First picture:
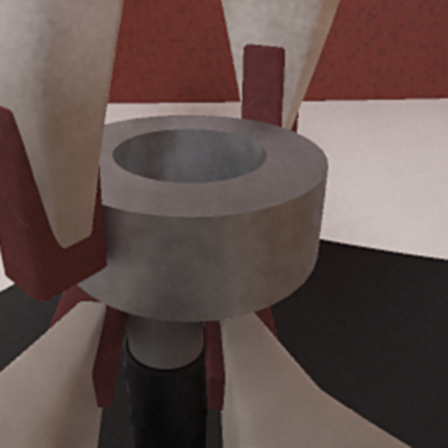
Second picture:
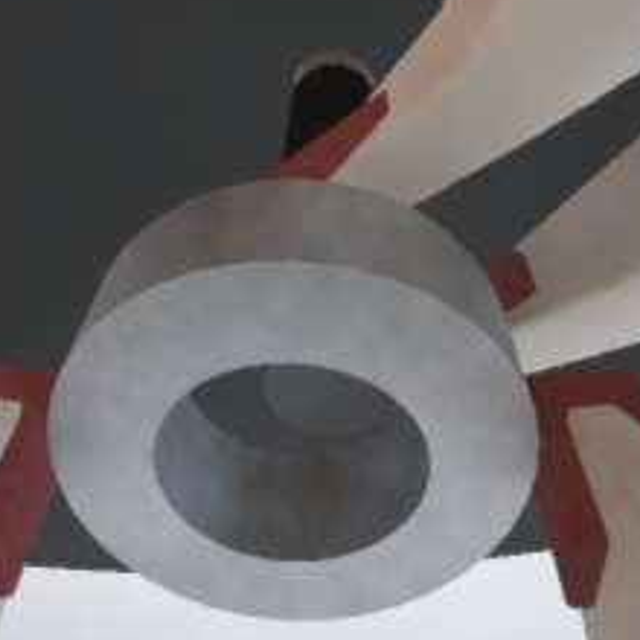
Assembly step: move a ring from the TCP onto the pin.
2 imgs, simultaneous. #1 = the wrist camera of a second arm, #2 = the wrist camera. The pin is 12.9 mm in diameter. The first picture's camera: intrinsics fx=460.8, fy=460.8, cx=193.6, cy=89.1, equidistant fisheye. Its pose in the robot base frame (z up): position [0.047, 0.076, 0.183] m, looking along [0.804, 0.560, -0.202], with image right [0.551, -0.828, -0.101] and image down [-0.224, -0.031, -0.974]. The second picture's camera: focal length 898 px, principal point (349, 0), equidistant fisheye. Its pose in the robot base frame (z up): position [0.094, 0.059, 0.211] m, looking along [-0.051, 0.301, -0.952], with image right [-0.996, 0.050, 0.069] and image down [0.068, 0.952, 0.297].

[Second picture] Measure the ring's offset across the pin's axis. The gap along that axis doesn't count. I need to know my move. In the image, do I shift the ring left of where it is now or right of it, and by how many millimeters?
Right of it, 3.2 mm
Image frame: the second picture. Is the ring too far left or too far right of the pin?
left
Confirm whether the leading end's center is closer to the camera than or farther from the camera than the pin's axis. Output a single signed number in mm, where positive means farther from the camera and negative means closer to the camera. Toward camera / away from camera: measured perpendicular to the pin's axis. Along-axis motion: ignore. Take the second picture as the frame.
-2.5
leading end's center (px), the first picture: (189, 240)
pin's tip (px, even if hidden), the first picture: (163, 247)
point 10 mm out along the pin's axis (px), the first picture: (162, 189)
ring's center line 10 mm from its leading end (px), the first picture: (189, 181)
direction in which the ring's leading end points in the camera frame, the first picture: [-0.01, 0.98, 0.22]
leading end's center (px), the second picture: (297, 368)
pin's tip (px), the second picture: (331, 385)
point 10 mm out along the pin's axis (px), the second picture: (331, 452)
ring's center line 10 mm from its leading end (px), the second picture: (293, 435)
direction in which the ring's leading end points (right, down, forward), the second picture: [-0.01, -0.21, 0.98]
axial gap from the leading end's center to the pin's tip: 0.8 mm
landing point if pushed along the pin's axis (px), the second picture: (297, 363)
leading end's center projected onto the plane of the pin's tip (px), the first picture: (189, 244)
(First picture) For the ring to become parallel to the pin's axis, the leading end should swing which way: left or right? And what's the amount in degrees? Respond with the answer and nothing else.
0 degrees
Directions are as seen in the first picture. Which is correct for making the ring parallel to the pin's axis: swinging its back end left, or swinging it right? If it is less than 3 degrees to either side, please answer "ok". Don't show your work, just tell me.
ok
